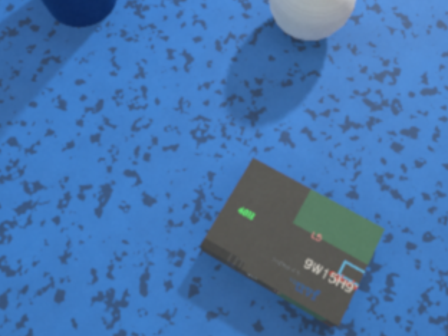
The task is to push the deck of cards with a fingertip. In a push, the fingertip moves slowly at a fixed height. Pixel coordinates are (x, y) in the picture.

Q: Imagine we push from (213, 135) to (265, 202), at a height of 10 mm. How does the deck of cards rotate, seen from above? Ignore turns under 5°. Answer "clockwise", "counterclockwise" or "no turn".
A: no turn
